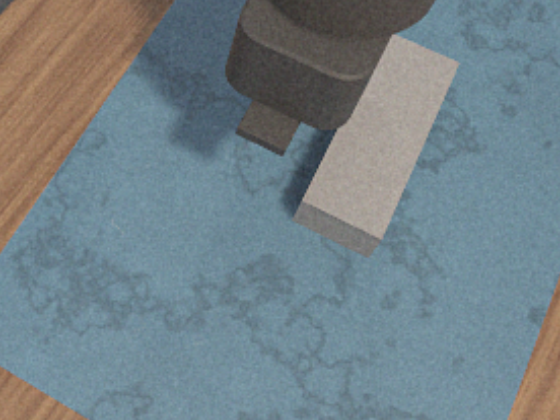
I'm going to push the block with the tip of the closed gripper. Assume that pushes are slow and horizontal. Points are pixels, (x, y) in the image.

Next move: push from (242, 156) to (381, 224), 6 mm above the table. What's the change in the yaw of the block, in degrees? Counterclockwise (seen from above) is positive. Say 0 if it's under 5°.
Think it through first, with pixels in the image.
In the image, it goes mostly right.
The center of mass is at (377, 139). Projected to the push's height, it's at (375, 143).
The push's line passes below the center of mass.
Pushing right, below the center of mass, turns it counterclockwise.
Answer: 39
